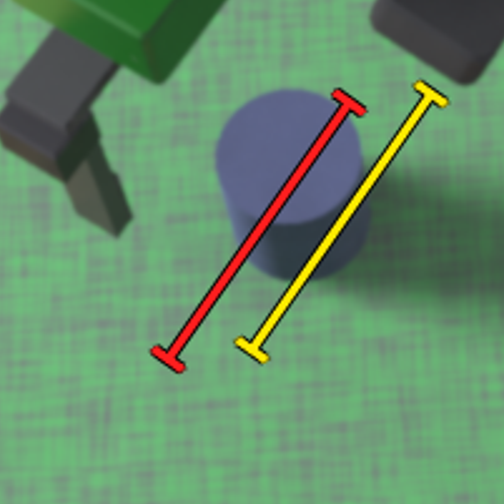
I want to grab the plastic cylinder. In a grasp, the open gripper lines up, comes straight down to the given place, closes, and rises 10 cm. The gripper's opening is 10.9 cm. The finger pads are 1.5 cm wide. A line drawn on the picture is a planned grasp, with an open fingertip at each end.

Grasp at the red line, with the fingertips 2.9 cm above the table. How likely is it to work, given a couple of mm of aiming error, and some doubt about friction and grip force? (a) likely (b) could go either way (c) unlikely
a
